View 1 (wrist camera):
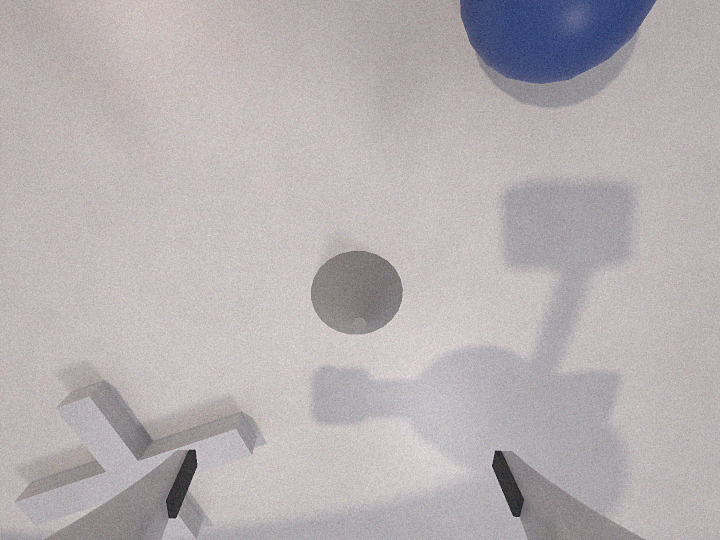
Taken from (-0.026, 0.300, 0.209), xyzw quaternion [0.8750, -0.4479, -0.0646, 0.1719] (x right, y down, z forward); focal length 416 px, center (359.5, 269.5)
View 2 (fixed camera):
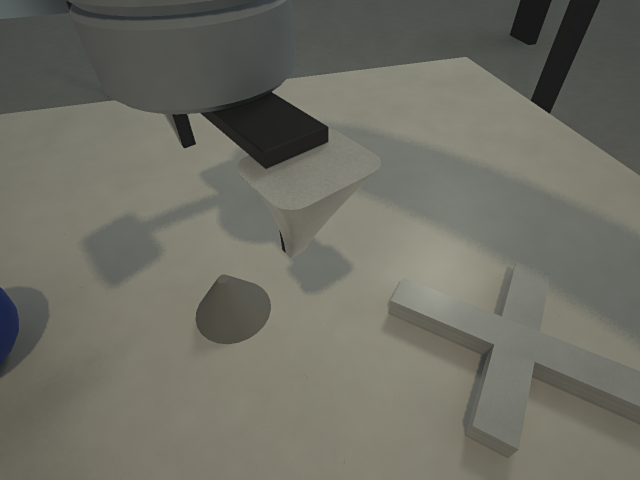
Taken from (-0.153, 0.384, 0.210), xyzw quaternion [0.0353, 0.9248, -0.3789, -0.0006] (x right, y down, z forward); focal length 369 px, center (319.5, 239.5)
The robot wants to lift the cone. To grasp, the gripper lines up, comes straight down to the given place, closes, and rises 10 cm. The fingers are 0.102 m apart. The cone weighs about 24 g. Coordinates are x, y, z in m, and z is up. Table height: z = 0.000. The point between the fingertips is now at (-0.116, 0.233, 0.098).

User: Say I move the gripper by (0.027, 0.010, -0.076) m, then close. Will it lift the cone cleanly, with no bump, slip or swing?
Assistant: No
